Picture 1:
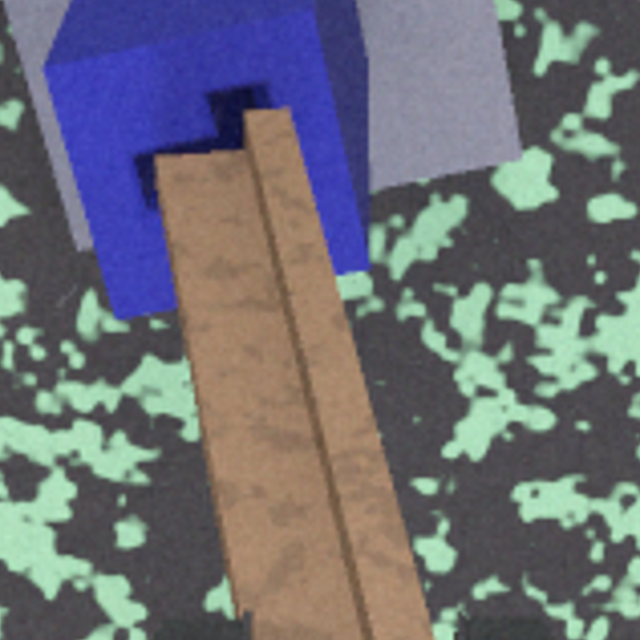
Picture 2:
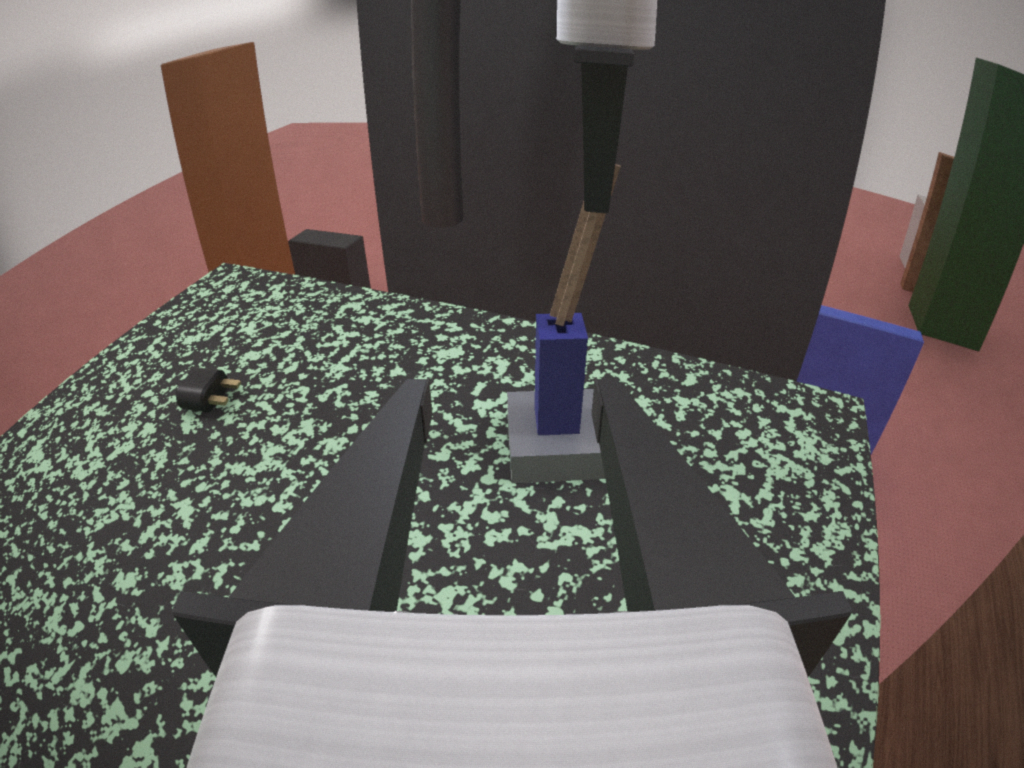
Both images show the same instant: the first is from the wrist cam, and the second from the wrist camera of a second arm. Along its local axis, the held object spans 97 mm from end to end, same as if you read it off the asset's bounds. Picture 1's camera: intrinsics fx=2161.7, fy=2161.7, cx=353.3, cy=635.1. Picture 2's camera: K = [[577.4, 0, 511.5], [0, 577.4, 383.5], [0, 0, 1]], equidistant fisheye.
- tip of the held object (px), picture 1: (222, 171)
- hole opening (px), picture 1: (210, 171)
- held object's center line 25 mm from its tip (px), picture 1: (255, 315)
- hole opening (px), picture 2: (561, 325)
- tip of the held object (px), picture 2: (560, 320)
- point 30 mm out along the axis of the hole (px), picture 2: (563, 281)
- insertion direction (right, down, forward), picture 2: [0.01, 0.78, 0.62]
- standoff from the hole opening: 2.8 mm
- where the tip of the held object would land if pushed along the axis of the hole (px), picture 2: (560, 324)
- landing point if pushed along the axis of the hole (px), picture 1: (224, 162)
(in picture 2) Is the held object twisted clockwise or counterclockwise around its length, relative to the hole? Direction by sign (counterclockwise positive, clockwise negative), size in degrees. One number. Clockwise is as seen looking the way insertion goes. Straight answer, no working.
-12
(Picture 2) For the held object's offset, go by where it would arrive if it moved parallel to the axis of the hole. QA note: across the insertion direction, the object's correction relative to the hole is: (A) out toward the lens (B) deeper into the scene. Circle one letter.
A
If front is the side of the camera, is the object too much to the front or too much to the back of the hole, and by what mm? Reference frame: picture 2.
Too much to the back, 1.5 mm.
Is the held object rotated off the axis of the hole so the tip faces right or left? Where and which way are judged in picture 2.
left
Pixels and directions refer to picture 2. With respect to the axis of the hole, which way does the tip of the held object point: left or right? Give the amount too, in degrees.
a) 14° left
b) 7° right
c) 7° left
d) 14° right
a
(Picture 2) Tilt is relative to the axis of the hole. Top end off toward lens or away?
away
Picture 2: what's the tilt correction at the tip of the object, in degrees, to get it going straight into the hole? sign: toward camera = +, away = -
-9°
